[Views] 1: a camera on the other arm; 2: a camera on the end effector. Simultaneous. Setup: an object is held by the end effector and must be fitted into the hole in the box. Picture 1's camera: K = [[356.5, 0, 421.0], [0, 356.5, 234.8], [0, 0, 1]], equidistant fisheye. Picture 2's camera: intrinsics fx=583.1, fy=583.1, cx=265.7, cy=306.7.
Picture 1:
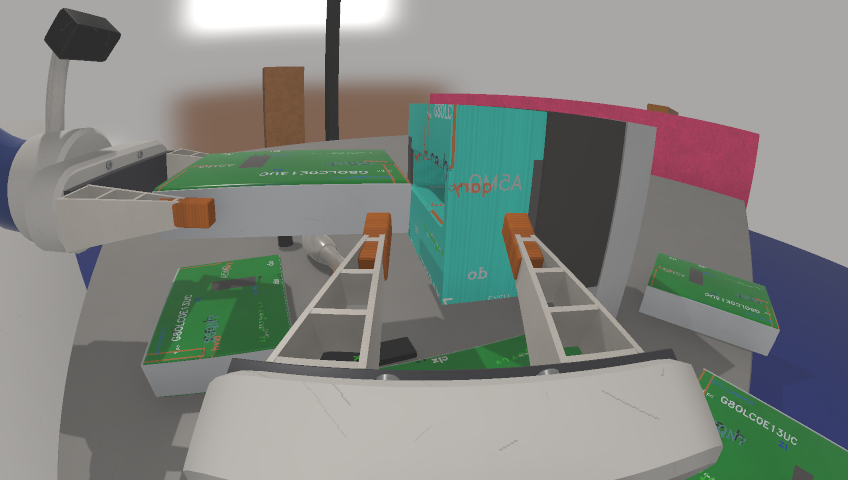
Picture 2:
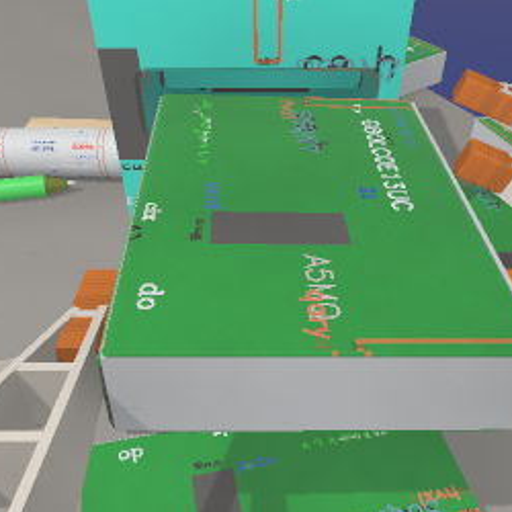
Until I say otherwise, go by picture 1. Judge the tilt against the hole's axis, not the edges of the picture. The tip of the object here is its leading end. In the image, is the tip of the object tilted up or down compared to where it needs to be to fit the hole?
down

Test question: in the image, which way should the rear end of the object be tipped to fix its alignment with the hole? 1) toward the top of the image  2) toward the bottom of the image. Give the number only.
2

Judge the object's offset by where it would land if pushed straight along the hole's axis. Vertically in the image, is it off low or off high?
Low

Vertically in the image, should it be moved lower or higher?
Higher

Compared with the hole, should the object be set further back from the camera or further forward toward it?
Further back

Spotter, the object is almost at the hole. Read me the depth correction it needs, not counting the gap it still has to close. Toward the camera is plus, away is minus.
-8.5 mm

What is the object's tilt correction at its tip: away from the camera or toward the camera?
The tip needs 3° toward the camera.

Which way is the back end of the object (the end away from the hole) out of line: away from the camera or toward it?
Toward it

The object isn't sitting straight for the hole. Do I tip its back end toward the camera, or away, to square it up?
Away
